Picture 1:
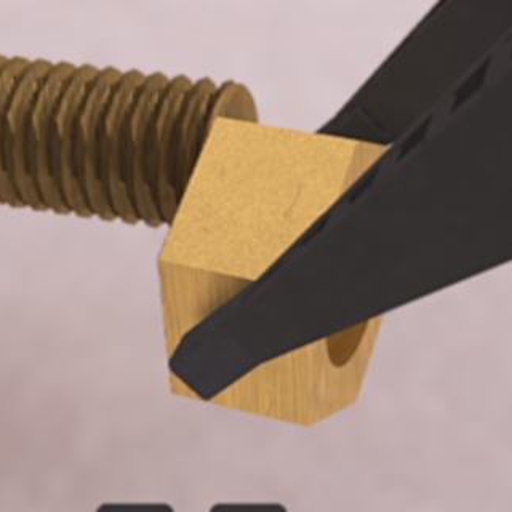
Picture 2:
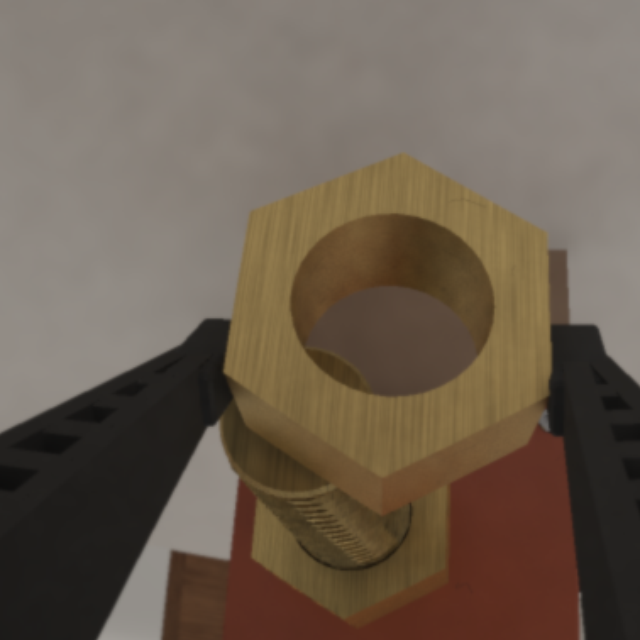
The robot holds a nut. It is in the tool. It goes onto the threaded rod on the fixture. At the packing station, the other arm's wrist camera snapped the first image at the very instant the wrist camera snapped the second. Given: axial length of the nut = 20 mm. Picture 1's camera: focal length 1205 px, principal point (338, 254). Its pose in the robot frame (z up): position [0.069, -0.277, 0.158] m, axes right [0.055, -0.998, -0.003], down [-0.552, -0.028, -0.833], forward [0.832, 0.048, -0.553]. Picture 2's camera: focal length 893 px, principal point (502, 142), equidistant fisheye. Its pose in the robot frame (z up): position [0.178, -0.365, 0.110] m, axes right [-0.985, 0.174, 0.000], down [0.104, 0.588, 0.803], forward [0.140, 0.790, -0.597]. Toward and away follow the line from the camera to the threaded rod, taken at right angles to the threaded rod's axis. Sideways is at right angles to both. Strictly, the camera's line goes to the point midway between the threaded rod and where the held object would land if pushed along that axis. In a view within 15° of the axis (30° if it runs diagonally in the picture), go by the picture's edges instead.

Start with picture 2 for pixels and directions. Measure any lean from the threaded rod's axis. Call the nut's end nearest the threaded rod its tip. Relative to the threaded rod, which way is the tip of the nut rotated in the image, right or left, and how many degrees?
Left, 5.1 degrees
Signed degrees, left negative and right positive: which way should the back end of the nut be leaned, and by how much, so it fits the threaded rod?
-5.1°
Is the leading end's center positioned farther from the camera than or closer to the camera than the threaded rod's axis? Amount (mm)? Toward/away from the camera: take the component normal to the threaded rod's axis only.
farther, 2.1 mm
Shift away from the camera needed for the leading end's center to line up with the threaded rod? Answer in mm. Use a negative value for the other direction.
-2.1
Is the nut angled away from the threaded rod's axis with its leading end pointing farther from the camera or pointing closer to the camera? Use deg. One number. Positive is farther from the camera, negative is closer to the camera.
2.3
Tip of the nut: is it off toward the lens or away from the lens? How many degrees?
Away from the lens, 2.3°
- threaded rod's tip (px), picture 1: (236, 160)
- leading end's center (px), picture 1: (223, 253)
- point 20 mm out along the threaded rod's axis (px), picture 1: (366, 176)
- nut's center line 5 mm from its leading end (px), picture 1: (255, 260)
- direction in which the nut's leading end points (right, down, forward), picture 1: [-0.94, -0.19, 0.29]
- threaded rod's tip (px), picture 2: (296, 418)
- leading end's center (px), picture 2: (390, 363)
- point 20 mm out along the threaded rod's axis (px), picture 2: (267, 364)
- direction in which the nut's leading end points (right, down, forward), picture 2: [-0.12, 0.59, 0.80]
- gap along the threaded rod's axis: 2.0 mm
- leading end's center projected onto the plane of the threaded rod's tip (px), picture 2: (391, 369)
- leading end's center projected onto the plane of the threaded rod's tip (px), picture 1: (210, 251)
